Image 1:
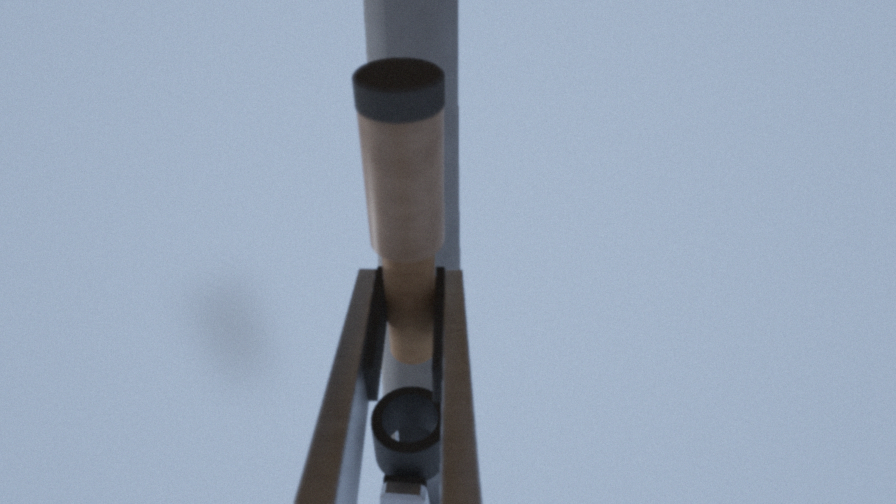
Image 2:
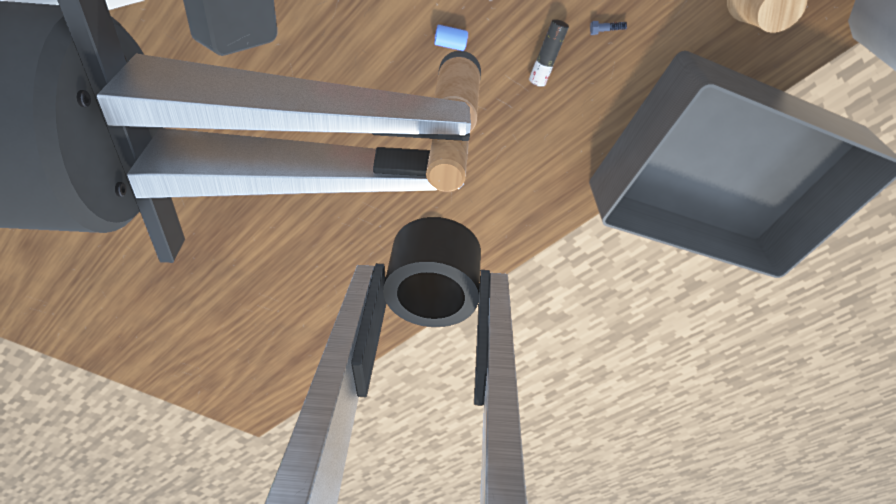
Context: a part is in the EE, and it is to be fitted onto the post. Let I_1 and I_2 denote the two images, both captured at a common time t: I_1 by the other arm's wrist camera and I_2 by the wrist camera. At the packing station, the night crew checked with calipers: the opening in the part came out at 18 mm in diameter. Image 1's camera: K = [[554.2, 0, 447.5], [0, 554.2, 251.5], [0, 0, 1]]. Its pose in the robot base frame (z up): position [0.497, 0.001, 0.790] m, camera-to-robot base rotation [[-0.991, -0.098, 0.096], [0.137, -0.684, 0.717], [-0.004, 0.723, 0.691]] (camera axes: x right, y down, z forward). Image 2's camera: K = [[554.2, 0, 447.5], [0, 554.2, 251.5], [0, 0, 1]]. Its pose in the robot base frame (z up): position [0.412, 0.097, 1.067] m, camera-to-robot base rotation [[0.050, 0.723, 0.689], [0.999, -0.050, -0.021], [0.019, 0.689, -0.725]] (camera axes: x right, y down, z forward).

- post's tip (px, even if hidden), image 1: [413, 349]
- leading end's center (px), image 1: [409, 417]
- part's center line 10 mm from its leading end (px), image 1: [411, 435]
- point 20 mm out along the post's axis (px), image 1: [416, 393]
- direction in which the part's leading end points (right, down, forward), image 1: [0.00, -0.79, -0.62]
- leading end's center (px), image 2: [437, 250]
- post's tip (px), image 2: [445, 177]
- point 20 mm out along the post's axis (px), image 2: [440, 216]
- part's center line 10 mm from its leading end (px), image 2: [433, 275]
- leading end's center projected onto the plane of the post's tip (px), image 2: [445, 183]
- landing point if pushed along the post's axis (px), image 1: [405, 348]

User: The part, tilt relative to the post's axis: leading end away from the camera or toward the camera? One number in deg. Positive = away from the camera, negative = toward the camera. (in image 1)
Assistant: 0
